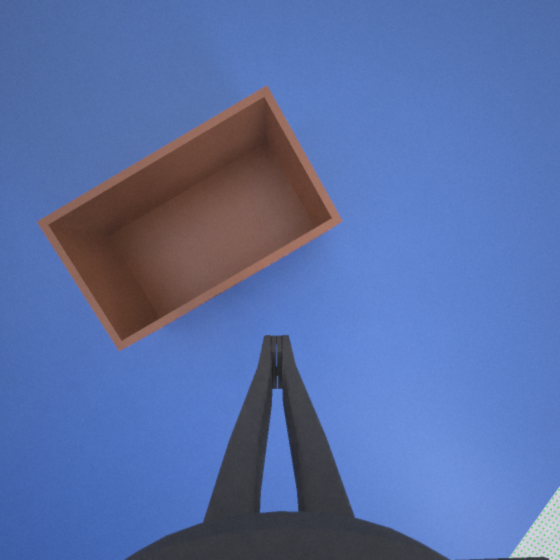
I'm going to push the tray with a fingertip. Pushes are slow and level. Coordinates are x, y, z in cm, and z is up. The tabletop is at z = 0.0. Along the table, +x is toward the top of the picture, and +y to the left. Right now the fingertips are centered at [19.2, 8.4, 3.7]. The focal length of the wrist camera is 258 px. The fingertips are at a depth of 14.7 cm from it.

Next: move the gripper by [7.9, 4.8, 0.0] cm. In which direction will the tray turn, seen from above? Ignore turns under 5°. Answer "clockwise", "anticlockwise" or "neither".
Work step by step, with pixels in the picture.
The push goes from [276, 353] to [188, 212].
In the picture, it goes mostly up.
The center of mass is at [207, 229]. Projected to the push's height, it's at [199, 225].
The push's line passes through the center of mass.
Pushing up, through the center of mass, slides it with almost no turn.
Answer: neither

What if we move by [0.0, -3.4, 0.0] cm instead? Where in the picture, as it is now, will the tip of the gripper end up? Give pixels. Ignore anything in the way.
[336, 352]
